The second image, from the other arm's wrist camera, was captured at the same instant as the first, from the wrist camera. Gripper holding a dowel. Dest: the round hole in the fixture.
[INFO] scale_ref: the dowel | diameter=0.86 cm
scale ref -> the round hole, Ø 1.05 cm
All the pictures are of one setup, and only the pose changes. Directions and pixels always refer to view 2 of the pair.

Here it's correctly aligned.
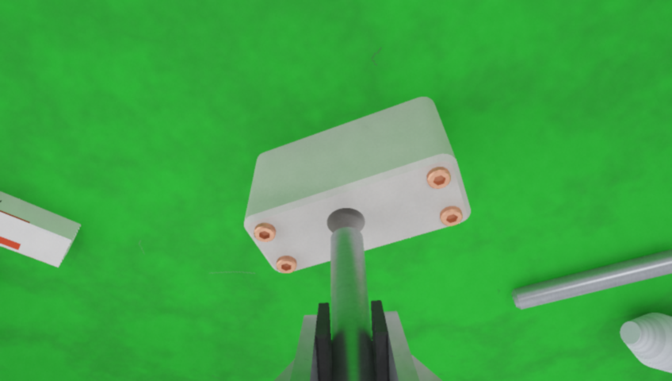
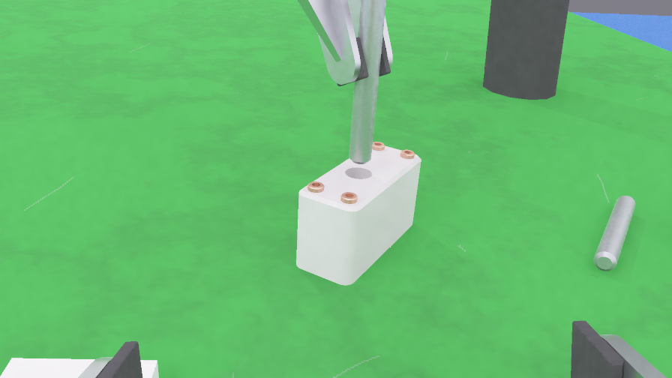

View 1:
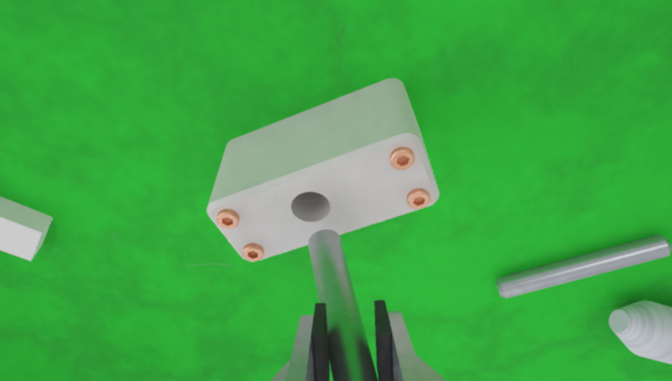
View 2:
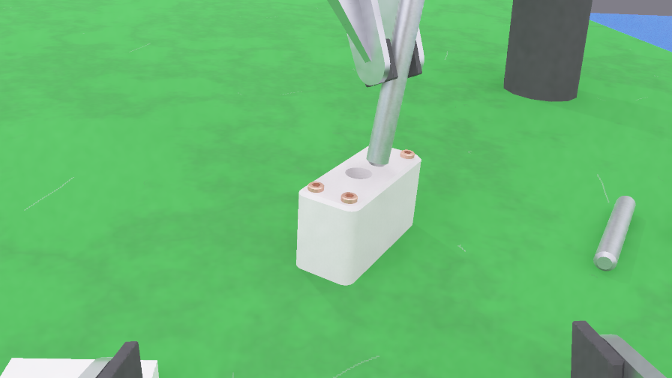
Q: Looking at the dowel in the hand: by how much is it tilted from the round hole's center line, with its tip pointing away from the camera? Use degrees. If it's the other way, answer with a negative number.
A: -7
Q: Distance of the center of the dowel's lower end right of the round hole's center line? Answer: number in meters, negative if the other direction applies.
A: 0.0065
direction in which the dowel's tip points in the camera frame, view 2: [-0.18, 0.92, 0.35]
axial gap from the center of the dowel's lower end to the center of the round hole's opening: 0.0055 m

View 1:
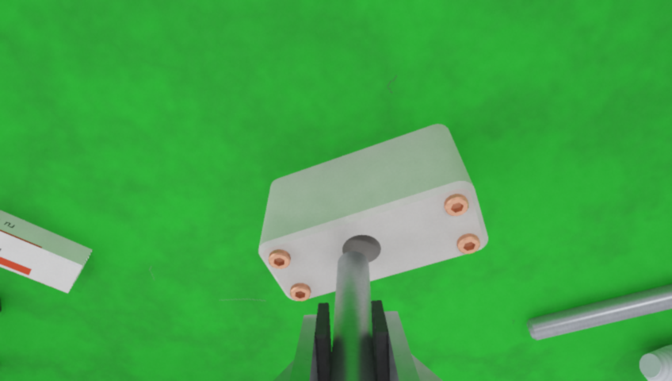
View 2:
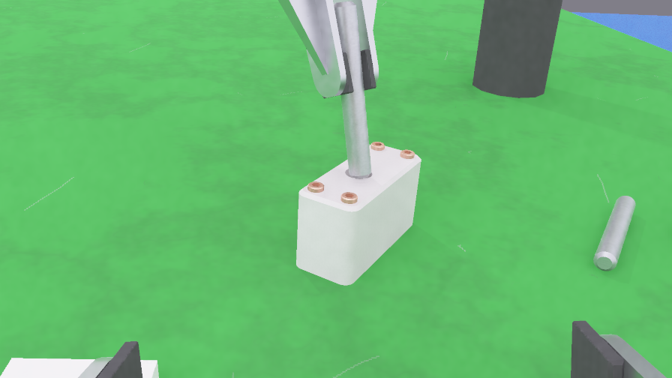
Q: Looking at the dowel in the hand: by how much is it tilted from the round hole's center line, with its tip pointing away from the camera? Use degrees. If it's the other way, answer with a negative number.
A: -8
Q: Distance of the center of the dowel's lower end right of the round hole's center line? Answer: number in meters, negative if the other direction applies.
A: 0.0009
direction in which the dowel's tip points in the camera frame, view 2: [0.11, 0.95, 0.31]
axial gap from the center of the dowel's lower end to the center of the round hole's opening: 0.0008 m

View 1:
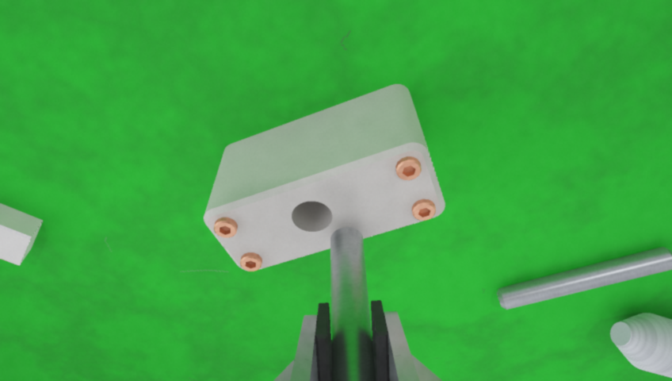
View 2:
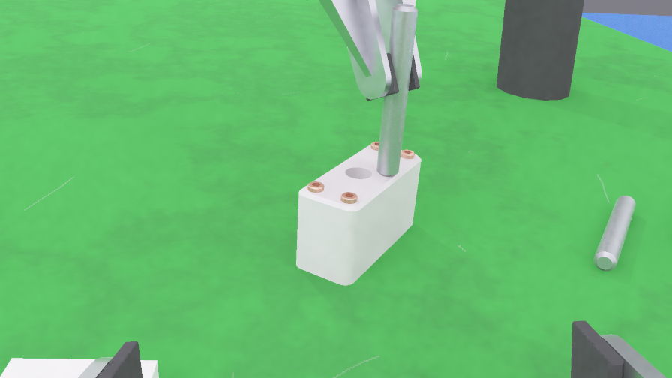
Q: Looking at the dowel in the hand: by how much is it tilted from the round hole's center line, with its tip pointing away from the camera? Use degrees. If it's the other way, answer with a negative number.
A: 0
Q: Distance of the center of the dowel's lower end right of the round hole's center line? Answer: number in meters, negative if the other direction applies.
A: 0.0110
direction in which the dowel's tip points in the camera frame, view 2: [-0.06, 0.89, 0.45]
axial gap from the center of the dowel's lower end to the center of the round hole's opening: 0.0002 m

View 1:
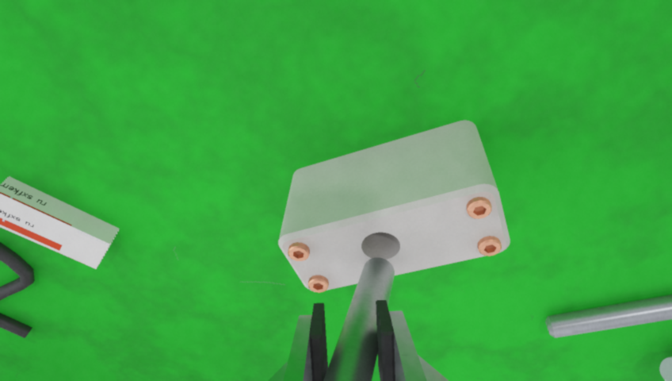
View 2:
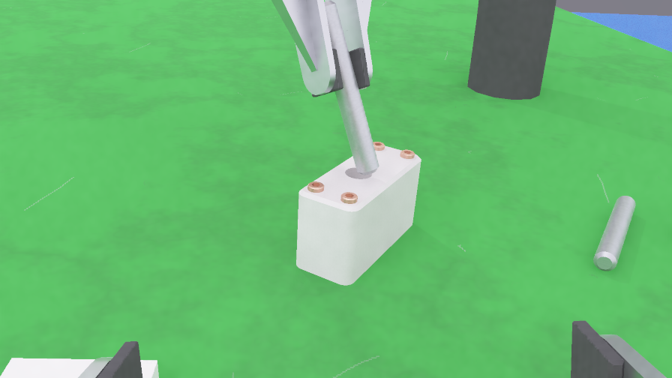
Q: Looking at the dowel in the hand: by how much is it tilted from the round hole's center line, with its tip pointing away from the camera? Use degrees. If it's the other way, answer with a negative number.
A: -8
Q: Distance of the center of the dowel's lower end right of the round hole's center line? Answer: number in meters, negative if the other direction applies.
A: 0.0039
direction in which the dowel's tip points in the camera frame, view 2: [0.27, 0.92, 0.29]
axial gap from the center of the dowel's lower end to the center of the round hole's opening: 0.0028 m

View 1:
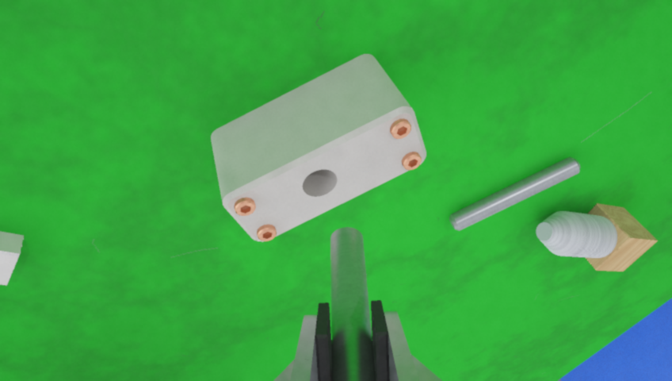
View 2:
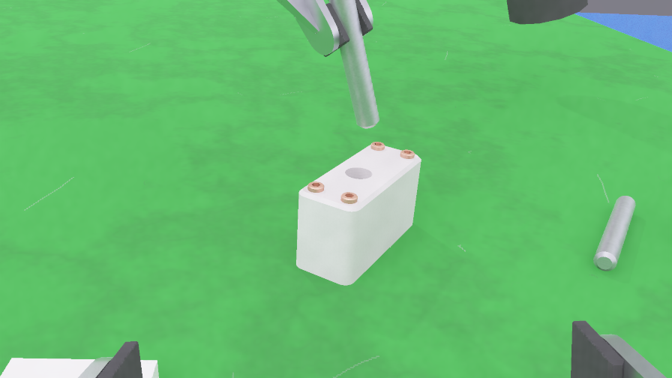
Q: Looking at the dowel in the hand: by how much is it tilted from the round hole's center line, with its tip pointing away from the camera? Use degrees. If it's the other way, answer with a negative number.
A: 7
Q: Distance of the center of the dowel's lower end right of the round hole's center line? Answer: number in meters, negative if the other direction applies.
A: 0.0022
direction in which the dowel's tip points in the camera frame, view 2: [0.22, 0.83, 0.51]
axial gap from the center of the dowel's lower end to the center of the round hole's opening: 0.0199 m
